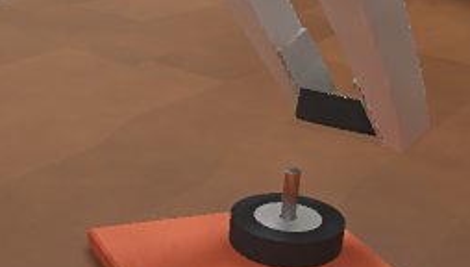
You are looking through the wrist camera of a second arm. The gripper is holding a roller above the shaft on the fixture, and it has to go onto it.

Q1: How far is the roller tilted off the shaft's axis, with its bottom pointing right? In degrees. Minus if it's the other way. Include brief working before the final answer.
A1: Bottom at [351, 129]
10 mm back along its center line: [358, 95]
If it were straight, that would be at [355, 97]
The difference has a component of 2.5 px right
At about 3.39 px/mm, that's 2.5 / 3.39 = 0.7 mm
Its top leans asin(0.7 / 10) = 4° that way, so its bottom points left
Final answer: -4
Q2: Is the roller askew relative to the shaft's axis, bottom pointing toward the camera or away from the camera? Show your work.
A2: If it were straight, the roller would be seen about 71° from end-on
It's seen about 88° from end-on
Its top leans 88 - 71 = 17° away from the camera, so its bottom points toward the camera
Final answer: Toward
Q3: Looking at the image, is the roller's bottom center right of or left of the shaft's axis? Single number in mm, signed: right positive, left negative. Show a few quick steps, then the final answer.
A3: Bottom at [351, 129], shaft at [293, 170]
Gap along the axis ≈ 10.2 mm
Pushed straight on, it lands at [346, 161]
Its miss has a component of 52.3 px right
Scale that way ≈ 3.36 px/mm
Offset = 52.3 / 3.36 = 15.6 mm
Final answer: +15.6
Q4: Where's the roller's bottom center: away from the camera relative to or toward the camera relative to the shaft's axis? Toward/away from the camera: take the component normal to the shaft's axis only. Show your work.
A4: Bottom at [351, 129], shaft at [293, 170]
Gap along the axis ≈ 10.2 mm
Pushed straight on, it lands at [346, 161]
Its miss has a component of 15.5 px away from the camera
Scale that way ≈ 1.24 px/mm
Offset = 15.5 / 1.24 = 12.5 mm
Final answer: Away
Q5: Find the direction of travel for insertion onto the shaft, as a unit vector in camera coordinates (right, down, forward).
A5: [-0.12, 0.87, 0.48]
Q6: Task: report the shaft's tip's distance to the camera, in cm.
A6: 28.2 cm
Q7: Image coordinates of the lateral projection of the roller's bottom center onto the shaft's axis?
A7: [296, 137]
